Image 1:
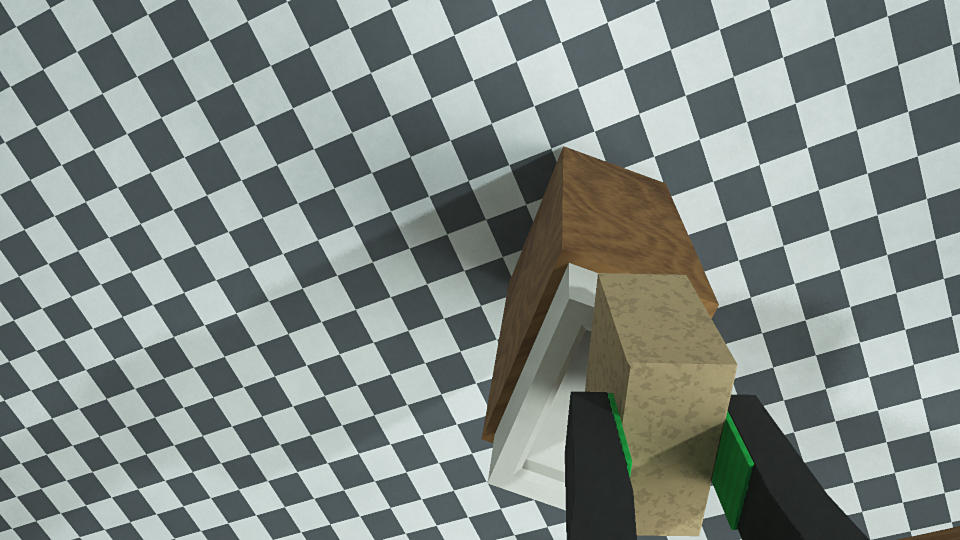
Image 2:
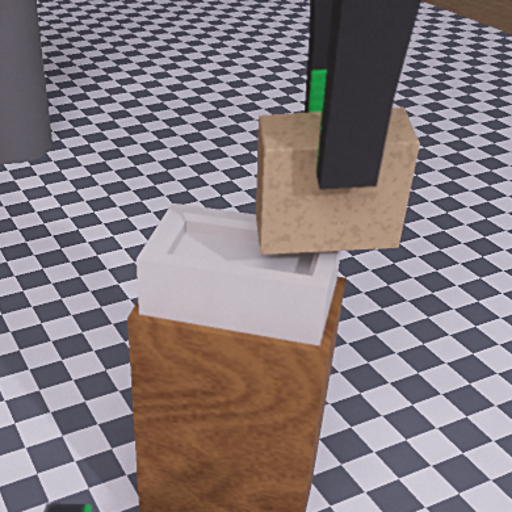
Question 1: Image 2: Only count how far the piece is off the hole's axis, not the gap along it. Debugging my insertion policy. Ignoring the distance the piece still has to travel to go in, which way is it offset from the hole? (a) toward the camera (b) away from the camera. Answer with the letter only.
a
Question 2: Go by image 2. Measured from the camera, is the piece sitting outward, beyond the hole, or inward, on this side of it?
Inward
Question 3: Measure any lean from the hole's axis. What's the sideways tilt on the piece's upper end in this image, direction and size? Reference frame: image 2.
Left, 2°
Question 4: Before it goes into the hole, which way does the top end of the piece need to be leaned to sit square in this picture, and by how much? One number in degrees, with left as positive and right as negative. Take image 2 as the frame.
-2°
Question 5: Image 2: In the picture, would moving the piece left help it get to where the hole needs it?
Yes
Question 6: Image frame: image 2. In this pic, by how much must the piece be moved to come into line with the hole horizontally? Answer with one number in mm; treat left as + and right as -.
+21 mm
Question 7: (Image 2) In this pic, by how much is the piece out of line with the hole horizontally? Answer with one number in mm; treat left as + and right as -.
-21 mm
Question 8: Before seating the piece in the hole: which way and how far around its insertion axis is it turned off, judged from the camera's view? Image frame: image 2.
counterclockwise 17°
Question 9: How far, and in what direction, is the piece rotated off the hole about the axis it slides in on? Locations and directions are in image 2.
17 degrees counterclockwise
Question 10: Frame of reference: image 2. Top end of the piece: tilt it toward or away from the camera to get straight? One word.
away
